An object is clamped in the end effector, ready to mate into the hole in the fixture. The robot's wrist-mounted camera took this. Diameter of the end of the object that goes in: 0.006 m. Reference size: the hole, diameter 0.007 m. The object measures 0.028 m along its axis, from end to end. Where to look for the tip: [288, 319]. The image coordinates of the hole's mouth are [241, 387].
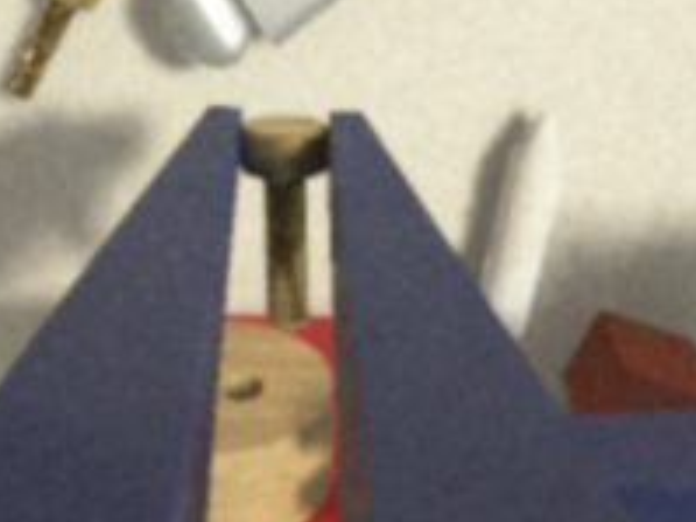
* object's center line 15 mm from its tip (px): [285, 215]
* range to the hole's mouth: 15.1 cm
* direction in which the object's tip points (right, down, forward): [-0.01, 0.97, 0.26]
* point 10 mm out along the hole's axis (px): [239, 331]
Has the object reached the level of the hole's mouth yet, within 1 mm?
no
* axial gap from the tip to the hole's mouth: 17.3 mm
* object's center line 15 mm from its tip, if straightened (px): [288, 220]
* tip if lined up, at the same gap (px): [238, 289]
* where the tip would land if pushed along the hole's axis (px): [288, 419]
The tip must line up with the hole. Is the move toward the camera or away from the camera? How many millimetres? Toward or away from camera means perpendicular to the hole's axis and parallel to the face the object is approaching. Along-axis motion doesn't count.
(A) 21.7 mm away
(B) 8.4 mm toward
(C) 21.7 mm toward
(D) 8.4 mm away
D
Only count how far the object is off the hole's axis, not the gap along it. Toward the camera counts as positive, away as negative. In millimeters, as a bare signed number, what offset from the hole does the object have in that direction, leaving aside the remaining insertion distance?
8.4
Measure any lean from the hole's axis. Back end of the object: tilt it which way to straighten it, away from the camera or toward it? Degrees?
Toward the camera, 6°
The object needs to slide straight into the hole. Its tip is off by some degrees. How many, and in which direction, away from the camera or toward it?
6 degrees, toward the camera.
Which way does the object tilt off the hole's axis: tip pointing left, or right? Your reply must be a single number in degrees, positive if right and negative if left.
+1
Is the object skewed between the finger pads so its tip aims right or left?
right
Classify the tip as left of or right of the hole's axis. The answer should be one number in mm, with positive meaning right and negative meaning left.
+6.9
